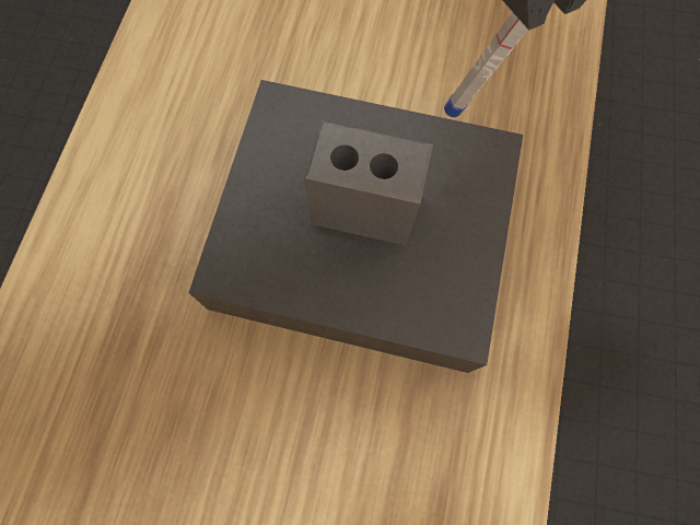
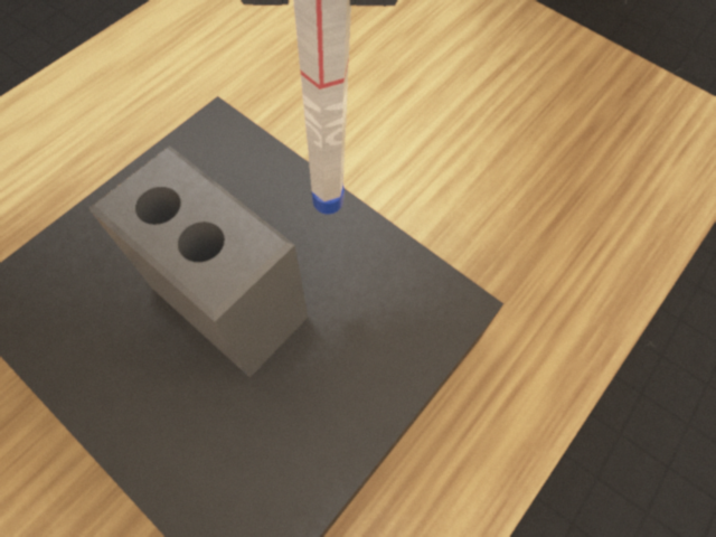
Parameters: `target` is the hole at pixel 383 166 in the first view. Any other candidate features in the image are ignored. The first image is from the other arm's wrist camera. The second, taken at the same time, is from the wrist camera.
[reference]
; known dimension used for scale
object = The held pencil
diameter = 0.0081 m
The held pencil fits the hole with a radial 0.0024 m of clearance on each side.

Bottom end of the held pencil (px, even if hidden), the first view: [452, 109]
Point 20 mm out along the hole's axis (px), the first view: [387, 143]
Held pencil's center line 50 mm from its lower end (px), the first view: [498, 49]
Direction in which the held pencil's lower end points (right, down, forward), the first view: [-0.12, 0.14, 0.98]
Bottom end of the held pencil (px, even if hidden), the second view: [328, 201]
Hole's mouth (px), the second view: [201, 241]
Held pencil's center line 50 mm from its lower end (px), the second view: [325, 92]
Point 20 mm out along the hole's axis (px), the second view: [181, 202]
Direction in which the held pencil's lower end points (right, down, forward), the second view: [-0.04, 0.25, 0.97]
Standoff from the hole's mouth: 13.2 mm
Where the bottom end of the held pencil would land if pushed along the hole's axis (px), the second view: [329, 226]
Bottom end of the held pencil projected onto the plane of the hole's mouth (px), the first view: [446, 125]
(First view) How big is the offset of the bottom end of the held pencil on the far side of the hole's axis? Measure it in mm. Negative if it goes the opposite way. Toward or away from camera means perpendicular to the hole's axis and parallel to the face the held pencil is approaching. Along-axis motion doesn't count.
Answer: 27.8
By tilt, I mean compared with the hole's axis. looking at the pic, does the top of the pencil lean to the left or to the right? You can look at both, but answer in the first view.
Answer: right
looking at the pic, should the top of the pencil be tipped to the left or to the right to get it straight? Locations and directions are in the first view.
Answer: left
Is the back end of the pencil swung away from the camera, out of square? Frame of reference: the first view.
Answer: No
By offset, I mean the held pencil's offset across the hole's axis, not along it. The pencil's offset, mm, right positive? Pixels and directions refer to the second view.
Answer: 35.5 mm
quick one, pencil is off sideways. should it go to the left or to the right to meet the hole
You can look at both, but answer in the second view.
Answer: to the left
